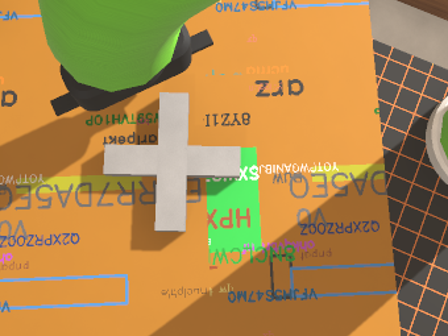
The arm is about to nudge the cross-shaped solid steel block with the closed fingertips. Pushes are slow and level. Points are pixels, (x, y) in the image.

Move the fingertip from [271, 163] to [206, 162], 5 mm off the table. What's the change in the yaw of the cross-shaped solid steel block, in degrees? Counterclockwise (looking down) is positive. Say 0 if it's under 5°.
0
